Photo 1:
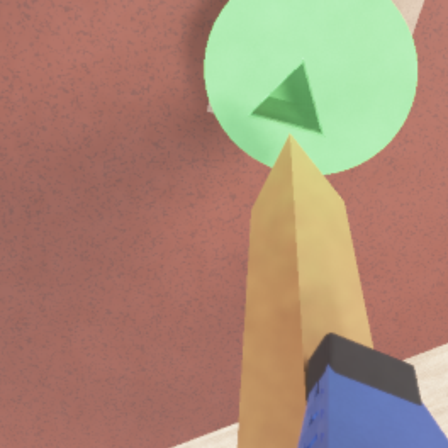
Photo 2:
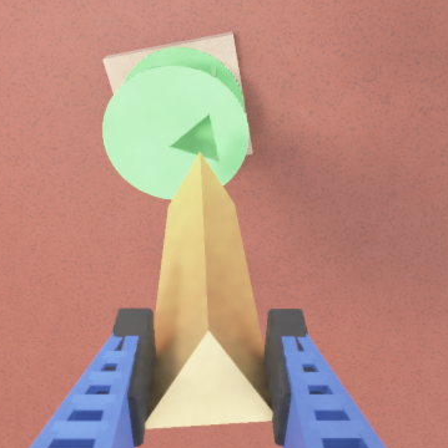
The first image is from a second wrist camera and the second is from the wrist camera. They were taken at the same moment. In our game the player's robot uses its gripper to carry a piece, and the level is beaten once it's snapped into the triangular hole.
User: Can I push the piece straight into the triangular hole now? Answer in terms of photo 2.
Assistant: Not yet. Tilt the piece's rear end 2 degrees to the left and 6 degrees further from the camera, pivoting on its leading end. Roll it 20 degrees clockwise, as seen from its rear end. Move the piece 2.8 mm to the left and 7.1 mm further from the camera. Then guide it straight in.
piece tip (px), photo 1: [295, 183]
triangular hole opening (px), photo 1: [291, 105]
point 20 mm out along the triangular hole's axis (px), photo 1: [289, 119]
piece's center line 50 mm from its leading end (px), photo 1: [301, 273]
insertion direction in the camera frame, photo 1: [-0.01, -0.45, 0.89]
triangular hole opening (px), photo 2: [199, 142]
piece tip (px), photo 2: [201, 187]
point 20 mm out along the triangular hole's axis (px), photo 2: [198, 155]
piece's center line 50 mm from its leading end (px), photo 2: [203, 241]
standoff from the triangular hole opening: 71.6 mm
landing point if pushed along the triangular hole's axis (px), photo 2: [204, 132]
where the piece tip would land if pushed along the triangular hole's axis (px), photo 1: [301, 117]

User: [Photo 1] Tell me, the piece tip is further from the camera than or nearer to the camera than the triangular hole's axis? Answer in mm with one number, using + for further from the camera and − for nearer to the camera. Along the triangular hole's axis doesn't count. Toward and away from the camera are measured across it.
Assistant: 5.3

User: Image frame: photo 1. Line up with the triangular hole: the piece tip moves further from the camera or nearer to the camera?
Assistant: nearer
